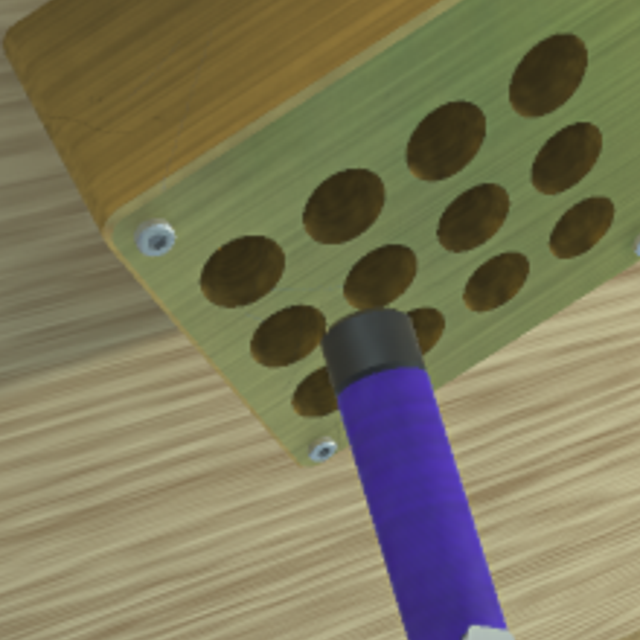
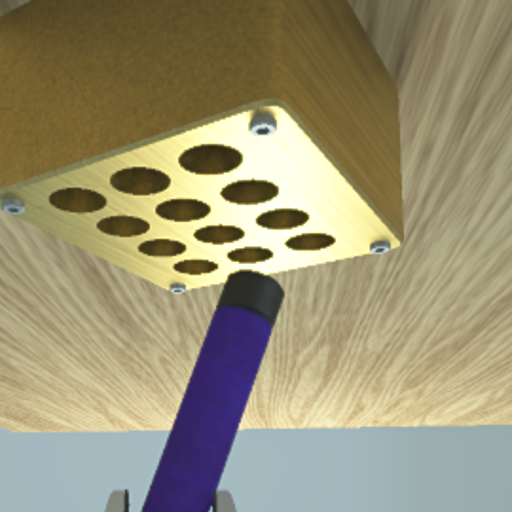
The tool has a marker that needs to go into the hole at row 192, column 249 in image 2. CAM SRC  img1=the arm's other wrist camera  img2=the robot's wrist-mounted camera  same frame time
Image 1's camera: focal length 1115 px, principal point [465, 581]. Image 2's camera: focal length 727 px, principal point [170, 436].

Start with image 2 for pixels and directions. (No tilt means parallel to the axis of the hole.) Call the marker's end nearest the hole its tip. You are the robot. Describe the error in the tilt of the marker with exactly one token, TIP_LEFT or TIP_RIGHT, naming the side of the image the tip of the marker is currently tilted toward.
TIP_RIGHT
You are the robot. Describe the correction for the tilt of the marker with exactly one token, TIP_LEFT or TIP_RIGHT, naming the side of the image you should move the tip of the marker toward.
TIP_LEFT
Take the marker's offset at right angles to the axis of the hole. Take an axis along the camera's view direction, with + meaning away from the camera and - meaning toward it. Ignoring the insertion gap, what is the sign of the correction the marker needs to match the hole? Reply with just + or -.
+
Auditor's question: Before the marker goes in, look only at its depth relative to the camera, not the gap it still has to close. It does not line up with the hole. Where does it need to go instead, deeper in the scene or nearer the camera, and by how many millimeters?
Deeper in the scene, 8 mm
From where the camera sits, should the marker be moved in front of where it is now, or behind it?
behind
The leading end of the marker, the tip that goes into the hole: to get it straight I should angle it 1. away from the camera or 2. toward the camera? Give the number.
2
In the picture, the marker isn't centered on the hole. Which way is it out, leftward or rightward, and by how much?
Rightward, 1 mm
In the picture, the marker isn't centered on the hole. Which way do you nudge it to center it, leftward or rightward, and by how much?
Leftward, 1 mm
